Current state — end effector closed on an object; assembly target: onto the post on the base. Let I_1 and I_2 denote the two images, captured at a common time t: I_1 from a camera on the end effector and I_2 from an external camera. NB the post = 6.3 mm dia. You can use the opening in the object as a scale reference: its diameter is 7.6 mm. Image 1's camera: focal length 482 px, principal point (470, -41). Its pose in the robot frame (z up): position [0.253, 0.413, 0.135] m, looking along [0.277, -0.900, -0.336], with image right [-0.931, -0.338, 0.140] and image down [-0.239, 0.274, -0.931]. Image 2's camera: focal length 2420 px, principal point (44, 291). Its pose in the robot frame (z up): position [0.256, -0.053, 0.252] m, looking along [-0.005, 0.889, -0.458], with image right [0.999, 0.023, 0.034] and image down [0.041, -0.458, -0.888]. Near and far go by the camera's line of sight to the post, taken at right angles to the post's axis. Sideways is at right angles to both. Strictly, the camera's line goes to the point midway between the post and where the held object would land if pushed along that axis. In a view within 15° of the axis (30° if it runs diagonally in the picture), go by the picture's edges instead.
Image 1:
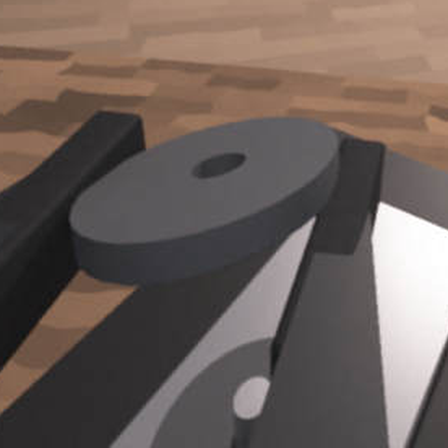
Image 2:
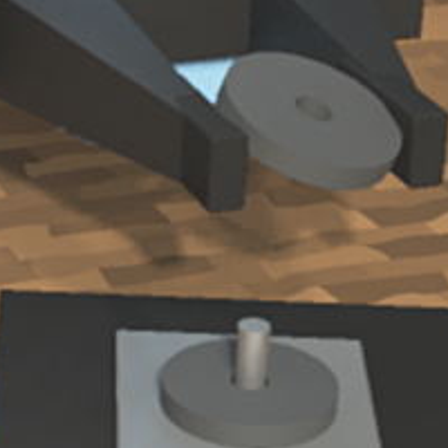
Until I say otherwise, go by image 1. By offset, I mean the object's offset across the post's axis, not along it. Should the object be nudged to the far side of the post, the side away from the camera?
No

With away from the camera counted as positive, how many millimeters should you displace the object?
-4.9 mm

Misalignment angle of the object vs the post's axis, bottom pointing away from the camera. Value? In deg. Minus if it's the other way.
-19

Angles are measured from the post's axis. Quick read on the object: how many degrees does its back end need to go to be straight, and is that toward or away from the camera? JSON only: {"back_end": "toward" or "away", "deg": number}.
{"back_end": "toward", "deg": 19}

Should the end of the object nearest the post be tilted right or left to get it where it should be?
left

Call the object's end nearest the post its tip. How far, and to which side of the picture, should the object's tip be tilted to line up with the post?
5° to the left

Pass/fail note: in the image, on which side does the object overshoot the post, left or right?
Left

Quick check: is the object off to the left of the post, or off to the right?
It's off to the left.

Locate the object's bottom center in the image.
(223, 199)

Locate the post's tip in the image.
(252, 397)

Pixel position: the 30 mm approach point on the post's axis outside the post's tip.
(250, 277)

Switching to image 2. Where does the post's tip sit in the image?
(254, 325)

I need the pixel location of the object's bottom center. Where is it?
(302, 132)

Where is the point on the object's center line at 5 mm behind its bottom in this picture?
(312, 111)

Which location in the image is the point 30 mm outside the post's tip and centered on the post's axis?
(266, 187)

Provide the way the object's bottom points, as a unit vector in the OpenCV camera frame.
[-0.31, 0.75, 0.58]

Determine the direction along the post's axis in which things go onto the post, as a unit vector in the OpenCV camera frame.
[-0.03, 0.89, 0.46]

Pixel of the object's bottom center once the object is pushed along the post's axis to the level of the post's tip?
(284, 329)

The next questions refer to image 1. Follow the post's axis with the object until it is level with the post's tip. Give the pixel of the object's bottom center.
(230, 375)
